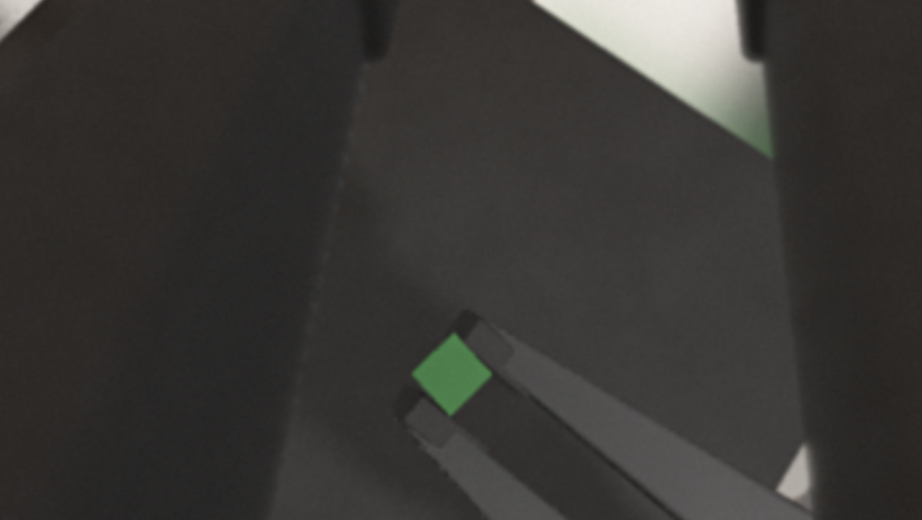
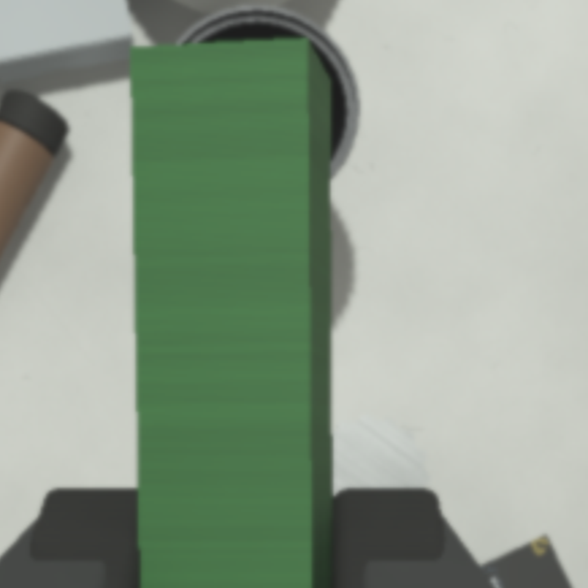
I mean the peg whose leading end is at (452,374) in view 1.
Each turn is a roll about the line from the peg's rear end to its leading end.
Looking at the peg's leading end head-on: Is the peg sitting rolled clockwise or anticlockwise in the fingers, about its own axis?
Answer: clockwise

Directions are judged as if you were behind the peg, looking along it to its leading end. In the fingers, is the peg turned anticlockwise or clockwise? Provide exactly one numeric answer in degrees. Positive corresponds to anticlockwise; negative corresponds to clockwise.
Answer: 8.2

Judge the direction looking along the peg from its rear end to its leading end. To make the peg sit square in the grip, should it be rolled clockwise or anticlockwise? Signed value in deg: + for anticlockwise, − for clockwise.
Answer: -8.2

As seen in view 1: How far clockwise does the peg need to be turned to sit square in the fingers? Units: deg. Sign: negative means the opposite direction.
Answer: -8.2
